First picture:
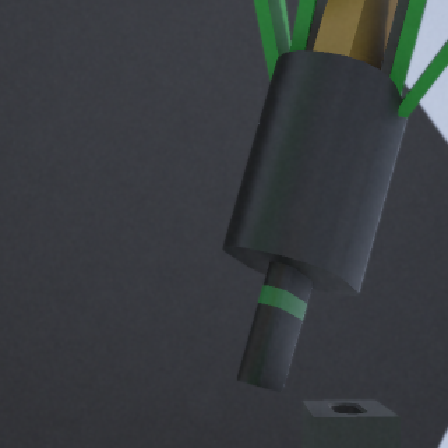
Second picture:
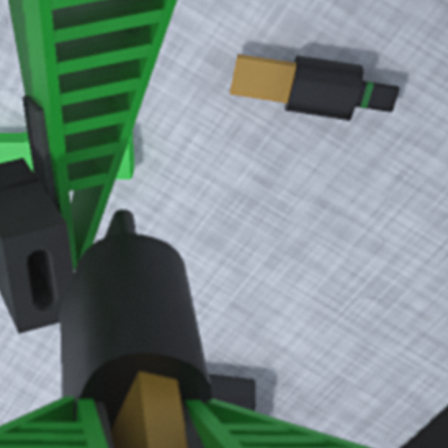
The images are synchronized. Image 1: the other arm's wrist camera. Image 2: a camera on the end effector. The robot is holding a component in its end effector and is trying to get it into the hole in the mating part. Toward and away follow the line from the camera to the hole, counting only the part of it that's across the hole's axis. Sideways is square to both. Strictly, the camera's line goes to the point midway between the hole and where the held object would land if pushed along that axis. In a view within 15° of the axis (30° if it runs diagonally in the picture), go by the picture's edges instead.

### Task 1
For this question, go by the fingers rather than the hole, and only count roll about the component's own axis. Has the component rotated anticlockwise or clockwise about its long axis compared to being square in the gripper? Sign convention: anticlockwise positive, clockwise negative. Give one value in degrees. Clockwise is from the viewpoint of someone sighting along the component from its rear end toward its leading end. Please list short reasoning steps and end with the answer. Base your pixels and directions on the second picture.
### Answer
Across its leading end, its midline runs from [105, 233] to [124, 237]
Square in the fingers, that would run from [105, 235] to [125, 235]
So it's rolled about 16° clockwise
=> -16
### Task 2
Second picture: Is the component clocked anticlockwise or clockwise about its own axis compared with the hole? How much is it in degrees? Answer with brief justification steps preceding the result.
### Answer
Across its leading end, its midline runs from [105, 233] to [124, 237]
Matched to the hole, that would run from [105, 236] to [125, 234]
So it's rolled about 23° clockwise
=> Clockwise, 23 degrees
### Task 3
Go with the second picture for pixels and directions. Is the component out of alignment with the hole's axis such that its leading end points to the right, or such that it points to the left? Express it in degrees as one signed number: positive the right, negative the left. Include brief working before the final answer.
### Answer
Leading end at [115, 235]
30 mm back along its center line: [134, 402]
If it were straight, that would be at [214, 369]
The difference has a component of 85.1 px to the left
At about 9.87 px/mm, that's 85.1 / 9.87 = 8.6 mm
Its rear end leans asin(8.6 / 30) = 17° that way, so its leading end points to the right
=> 17
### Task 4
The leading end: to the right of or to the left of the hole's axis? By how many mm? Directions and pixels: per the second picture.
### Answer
Right, 11.1 mm
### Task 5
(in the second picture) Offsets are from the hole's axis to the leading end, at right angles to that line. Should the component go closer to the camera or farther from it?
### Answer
Farther
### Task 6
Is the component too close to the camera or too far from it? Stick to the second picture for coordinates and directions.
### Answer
Too close
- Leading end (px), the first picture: [259, 386]
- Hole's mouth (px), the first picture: [347, 407]
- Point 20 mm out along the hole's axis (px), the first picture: [346, 226]
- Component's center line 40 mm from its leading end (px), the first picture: [362, 24]
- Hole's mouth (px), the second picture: [42, 280]
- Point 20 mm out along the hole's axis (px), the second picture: [88, 366]
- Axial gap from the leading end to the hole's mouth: 2.9 mm
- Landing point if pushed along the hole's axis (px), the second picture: [107, 225]
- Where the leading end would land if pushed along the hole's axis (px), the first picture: [259, 415]
